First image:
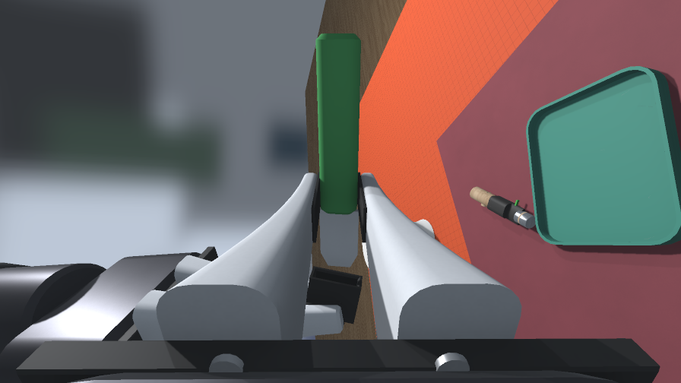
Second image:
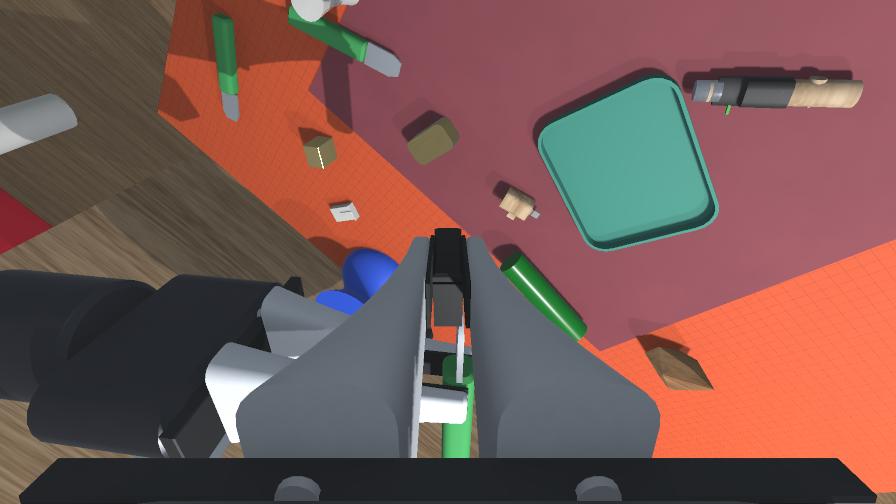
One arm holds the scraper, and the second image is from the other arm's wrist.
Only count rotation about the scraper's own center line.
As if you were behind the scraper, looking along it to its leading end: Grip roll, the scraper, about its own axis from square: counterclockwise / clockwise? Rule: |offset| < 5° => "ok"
Clockwise
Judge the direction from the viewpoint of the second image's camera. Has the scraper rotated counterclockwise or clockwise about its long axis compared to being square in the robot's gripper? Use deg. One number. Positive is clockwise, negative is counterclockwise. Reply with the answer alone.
-7
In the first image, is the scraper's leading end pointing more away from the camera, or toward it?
Away
